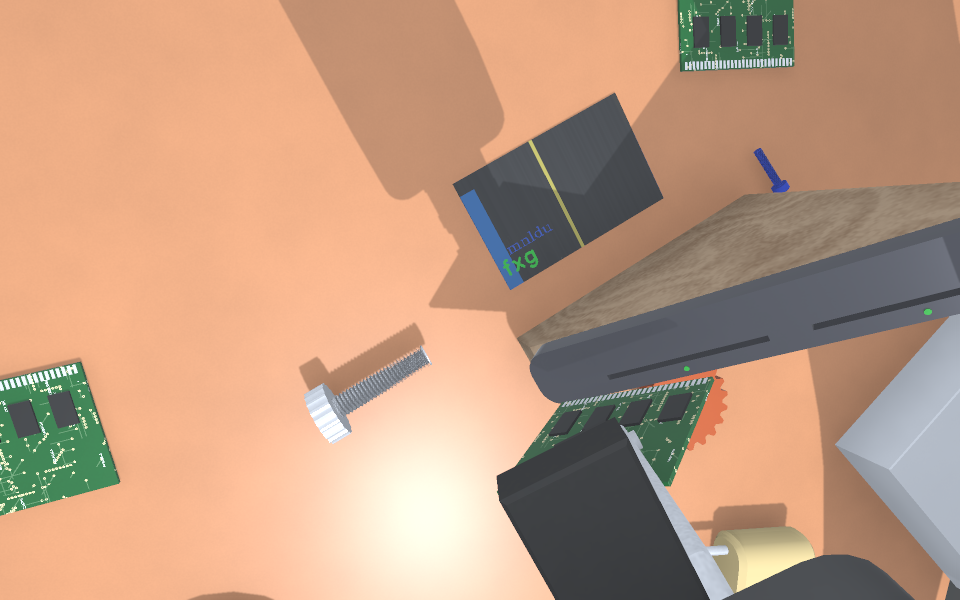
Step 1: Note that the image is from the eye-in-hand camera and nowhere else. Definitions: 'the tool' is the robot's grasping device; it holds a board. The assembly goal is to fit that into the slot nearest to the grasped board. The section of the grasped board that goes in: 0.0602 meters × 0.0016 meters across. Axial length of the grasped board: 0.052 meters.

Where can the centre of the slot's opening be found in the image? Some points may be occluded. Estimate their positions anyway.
(682, 359)
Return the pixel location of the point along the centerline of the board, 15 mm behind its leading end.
(617, 416)
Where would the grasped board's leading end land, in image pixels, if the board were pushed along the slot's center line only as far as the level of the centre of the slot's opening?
(641, 366)
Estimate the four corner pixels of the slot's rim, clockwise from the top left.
(607, 375), (766, 335), (769, 341), (610, 379)
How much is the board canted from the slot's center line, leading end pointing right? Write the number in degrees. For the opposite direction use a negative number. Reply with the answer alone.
+6
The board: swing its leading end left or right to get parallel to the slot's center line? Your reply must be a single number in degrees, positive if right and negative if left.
-6
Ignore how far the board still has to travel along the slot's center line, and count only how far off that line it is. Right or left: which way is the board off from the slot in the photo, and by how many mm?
Left, 13.1 mm
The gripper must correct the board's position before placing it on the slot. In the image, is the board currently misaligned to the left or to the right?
To the left
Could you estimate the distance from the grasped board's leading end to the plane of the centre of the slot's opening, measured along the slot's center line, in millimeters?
16.8 mm
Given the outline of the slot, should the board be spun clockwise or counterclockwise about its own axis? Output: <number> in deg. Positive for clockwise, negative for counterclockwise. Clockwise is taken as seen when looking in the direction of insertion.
0
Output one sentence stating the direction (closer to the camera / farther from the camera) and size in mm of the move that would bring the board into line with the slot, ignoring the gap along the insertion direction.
Move it 8.9 mm closer to the camera.
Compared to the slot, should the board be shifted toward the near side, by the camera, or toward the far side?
Toward the near side, 8.9 mm.
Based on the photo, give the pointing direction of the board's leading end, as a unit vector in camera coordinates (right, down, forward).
[0.51, -0.43, 0.75]
